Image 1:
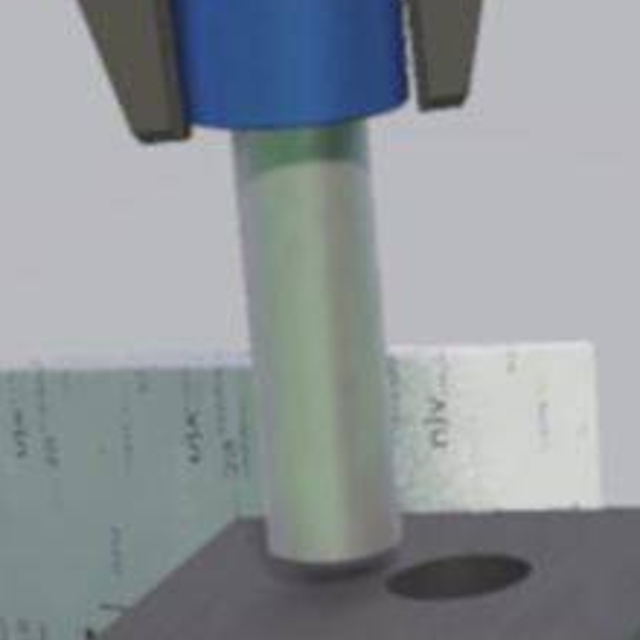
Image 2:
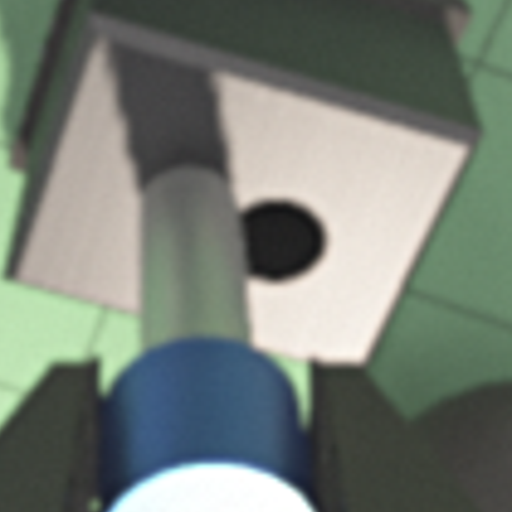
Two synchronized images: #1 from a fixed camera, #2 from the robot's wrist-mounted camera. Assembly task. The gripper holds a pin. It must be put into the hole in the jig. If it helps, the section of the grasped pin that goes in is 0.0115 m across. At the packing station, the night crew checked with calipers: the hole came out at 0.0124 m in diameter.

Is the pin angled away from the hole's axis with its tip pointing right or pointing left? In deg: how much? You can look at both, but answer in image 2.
3° left
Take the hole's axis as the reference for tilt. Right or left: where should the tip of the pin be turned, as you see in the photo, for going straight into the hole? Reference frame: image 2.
right
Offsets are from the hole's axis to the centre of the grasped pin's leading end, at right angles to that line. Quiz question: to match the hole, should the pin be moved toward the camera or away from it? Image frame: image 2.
Away from it
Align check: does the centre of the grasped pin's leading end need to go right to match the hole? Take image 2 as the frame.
Yes
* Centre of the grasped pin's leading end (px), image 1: (336, 552)
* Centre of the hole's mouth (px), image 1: (458, 576)
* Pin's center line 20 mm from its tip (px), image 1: (316, 324)
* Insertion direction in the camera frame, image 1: [0.12, 0.94, 0.33]
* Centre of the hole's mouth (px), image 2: (276, 241)
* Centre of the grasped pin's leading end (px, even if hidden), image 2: (188, 206)
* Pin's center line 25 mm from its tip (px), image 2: (196, 333)
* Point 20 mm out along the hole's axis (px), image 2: (283, 344)
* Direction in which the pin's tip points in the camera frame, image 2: [-0.04, -0.48, 0.87]
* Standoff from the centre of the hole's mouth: 2 mm
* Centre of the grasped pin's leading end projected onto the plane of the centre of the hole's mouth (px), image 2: (188, 198)
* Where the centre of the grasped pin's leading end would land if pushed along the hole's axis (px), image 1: (338, 570)
